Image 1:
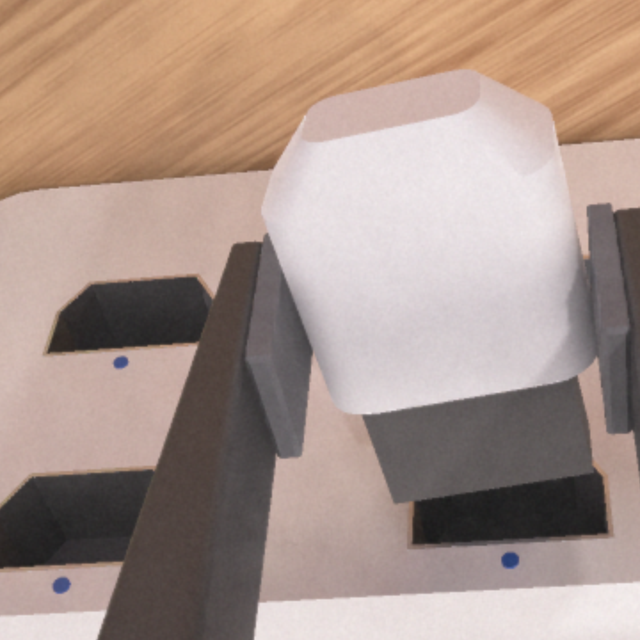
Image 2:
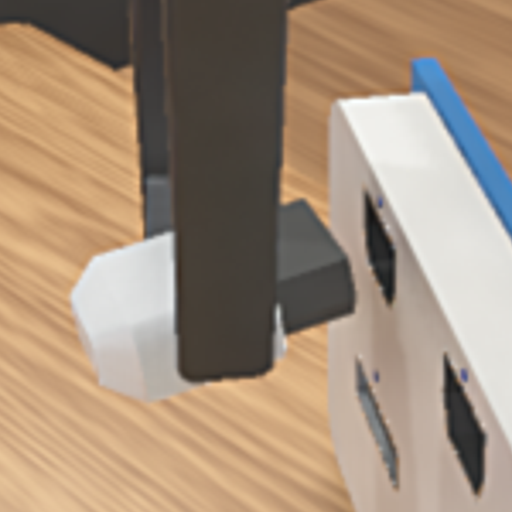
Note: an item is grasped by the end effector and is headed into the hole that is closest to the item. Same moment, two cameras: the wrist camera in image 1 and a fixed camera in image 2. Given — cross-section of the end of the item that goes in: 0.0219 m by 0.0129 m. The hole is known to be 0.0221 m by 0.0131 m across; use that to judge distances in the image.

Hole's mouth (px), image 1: (508, 491)
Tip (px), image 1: (493, 449)
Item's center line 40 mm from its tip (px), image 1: (400, 137)
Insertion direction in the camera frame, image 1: [0.12, 0.72, 0.69]
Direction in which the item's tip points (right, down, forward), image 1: [0.24, 0.81, 0.53]
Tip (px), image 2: (333, 258)
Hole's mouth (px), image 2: (379, 251)
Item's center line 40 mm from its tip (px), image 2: (105, 334)
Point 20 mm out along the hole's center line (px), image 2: (261, 262)
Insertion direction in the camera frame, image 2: [0.99, -0.08, 0.11]
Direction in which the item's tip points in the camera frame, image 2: [0.95, -0.29, 0.16]
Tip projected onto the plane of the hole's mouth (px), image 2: (381, 254)
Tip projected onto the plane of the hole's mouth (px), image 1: (499, 493)

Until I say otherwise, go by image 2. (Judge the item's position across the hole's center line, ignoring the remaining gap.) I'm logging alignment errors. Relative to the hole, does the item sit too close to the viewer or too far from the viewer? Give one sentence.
It sits too close to the viewer.

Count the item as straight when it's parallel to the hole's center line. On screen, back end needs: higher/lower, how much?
Higher, 12°

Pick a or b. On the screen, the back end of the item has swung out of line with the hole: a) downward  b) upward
a

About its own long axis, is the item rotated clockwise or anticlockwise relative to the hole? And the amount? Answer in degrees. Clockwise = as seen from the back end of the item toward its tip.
Anticlockwise, 1°

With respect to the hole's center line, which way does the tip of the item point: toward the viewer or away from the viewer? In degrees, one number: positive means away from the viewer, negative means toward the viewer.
1
